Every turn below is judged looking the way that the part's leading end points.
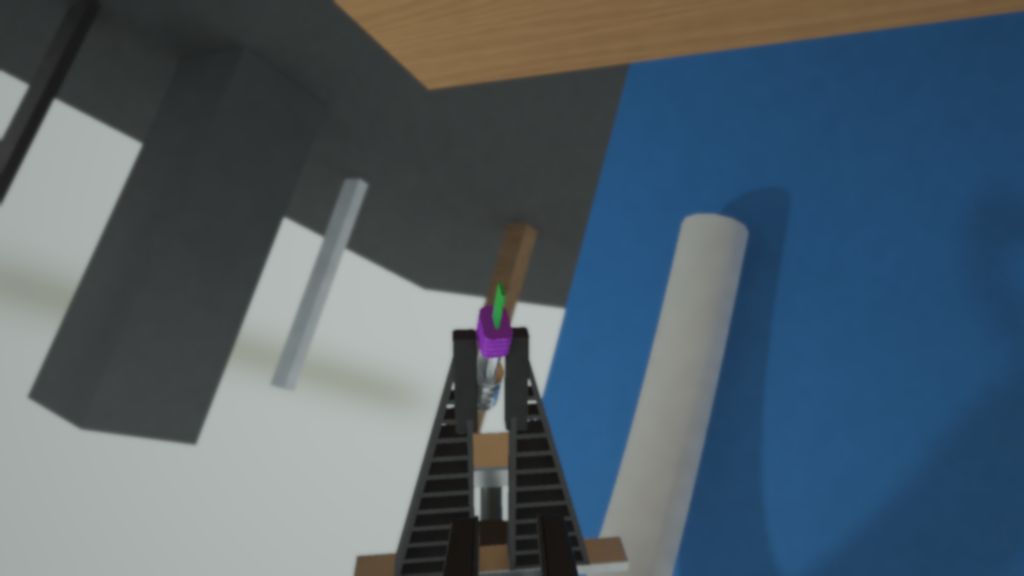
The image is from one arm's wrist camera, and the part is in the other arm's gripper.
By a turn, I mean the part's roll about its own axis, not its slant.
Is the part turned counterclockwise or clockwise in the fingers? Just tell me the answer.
clockwise
